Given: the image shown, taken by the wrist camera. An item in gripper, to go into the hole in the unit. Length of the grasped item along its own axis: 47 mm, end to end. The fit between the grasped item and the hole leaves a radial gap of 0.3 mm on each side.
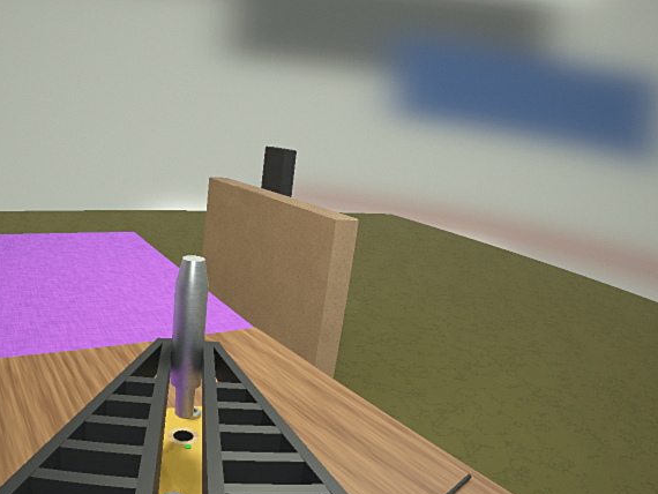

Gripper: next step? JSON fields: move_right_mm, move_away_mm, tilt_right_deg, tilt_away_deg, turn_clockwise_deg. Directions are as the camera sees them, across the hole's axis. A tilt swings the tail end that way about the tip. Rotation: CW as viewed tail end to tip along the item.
{"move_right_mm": 0.1, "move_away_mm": -0.1, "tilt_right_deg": 0, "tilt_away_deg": 0, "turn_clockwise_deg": 0}
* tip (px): (183, 415)
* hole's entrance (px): (183, 435)
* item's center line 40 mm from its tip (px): (192, 283)
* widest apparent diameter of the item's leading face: 13 px
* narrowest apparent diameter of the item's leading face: 7 px
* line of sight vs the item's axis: 58 degrees
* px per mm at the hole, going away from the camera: 1.9
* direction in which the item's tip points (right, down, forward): [-0.10, 0.96, 0.25]
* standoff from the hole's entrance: 7.2 mm
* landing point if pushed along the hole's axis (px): (182, 435)
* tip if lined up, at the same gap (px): (184, 415)
